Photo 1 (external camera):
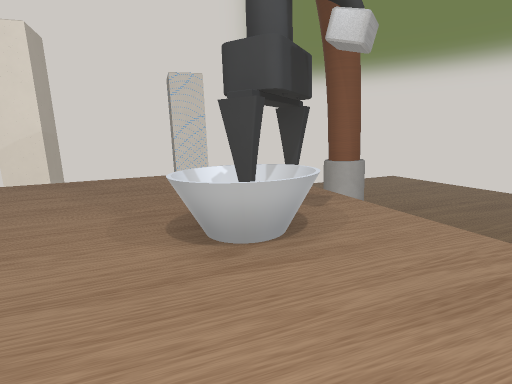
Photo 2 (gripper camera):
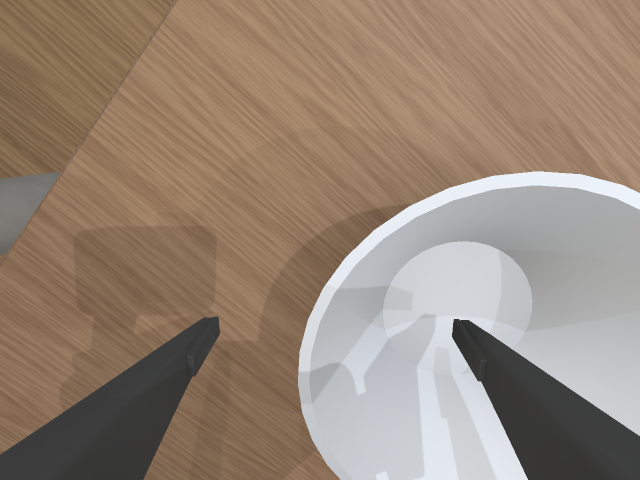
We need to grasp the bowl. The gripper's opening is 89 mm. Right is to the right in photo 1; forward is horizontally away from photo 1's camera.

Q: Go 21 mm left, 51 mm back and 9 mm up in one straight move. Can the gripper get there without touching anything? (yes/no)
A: no
